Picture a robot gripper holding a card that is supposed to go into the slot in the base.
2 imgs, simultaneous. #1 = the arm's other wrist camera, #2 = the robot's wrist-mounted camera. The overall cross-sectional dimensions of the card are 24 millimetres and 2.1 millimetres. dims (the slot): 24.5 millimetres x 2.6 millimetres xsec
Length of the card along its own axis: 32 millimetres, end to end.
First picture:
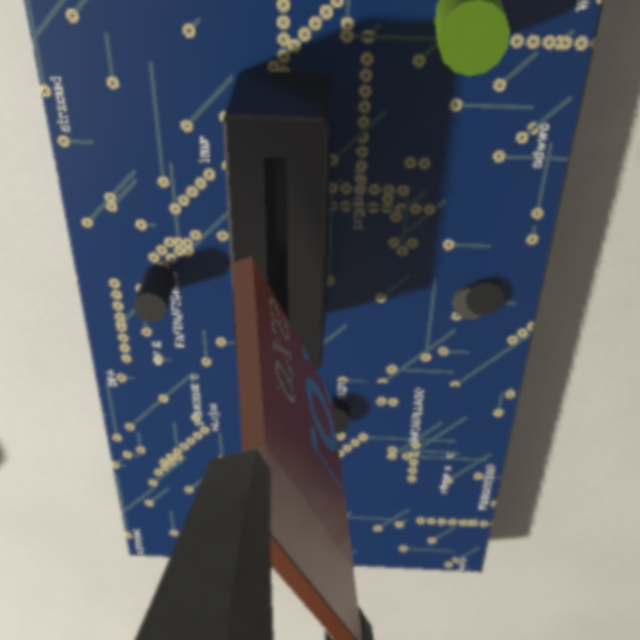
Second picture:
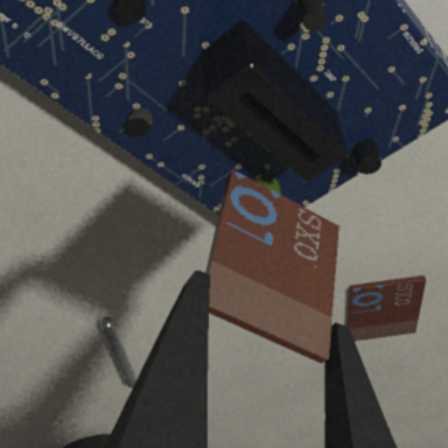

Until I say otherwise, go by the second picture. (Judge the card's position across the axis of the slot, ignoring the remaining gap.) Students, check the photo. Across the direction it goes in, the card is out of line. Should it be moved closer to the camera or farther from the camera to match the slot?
Closer
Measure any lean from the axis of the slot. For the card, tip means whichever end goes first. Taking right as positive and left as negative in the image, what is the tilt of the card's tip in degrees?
13.1°
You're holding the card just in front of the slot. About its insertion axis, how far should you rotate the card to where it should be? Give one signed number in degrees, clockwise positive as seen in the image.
+21.0°
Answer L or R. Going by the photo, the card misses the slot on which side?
L
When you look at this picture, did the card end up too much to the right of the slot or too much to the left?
left
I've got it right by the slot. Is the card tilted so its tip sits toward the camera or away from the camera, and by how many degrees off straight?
Tip away from the camera, 6.9°
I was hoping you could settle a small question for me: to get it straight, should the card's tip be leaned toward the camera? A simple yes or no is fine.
Yes
